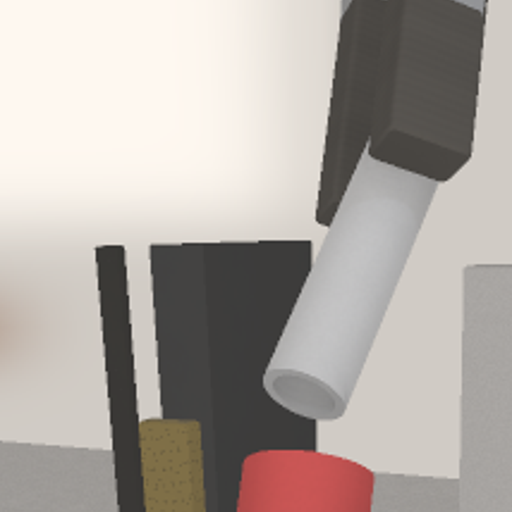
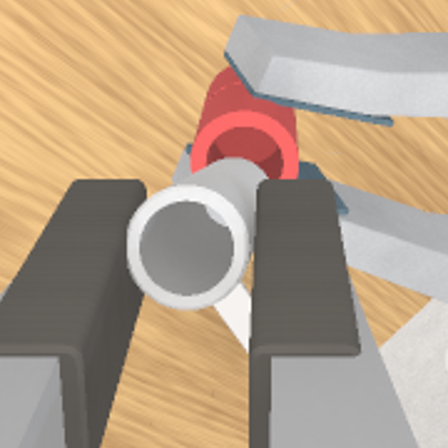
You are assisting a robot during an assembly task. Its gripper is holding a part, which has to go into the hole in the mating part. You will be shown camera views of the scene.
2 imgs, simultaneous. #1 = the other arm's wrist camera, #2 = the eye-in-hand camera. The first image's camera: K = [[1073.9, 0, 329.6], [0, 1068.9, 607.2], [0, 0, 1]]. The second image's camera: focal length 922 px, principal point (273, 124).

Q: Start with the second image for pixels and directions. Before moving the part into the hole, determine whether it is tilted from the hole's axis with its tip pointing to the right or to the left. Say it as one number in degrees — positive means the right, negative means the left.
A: 4
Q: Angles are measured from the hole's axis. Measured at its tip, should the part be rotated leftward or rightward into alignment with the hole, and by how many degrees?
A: Leftward, 4°
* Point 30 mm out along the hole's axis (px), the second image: (239, 223)
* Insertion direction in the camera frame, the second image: [0.00, -0.29, 0.96]
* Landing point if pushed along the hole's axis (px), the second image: (236, 172)
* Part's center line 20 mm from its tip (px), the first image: (345, 297)
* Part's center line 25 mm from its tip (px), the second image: (219, 212)
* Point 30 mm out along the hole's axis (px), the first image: (330, 299)
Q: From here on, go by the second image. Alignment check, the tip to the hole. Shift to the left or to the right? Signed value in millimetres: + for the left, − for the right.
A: -1.5
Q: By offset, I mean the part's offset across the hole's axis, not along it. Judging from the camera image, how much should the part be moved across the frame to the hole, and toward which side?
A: 1.5 mm toward the right
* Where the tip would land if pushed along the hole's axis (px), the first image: (294, 471)
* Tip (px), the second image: (233, 197)
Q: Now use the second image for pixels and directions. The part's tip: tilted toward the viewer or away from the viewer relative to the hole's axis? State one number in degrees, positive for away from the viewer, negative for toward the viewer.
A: 16
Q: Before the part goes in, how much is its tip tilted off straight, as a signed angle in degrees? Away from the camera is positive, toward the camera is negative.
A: +16°
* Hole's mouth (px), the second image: (244, 163)
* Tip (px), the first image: (303, 395)
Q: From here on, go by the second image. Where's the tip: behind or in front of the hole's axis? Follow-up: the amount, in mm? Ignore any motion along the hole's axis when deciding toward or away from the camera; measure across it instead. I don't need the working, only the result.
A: Behind, 2.1 mm
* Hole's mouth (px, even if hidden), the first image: (309, 471)
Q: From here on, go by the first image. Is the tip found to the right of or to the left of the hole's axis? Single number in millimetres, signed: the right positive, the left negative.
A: -2.4
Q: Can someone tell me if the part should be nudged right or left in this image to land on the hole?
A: It should be nudged right.
